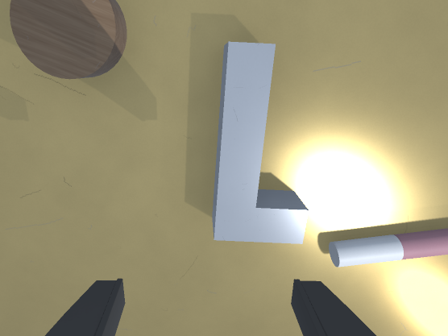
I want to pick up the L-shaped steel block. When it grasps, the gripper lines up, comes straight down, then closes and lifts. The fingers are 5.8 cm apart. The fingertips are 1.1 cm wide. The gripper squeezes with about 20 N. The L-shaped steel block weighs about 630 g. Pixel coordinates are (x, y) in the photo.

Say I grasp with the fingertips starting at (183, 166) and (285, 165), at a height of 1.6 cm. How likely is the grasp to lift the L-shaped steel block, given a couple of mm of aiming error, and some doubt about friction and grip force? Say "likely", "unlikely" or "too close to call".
likely
